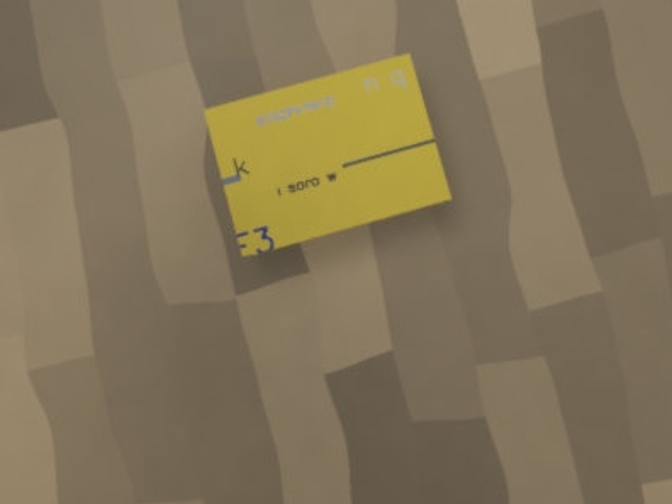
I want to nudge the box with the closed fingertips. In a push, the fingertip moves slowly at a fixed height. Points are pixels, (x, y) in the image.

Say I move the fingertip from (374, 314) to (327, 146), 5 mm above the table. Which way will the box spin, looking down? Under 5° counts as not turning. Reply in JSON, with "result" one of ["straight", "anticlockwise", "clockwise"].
{"result": "straight"}

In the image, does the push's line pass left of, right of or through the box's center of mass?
Through it

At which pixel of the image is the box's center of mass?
(329, 157)
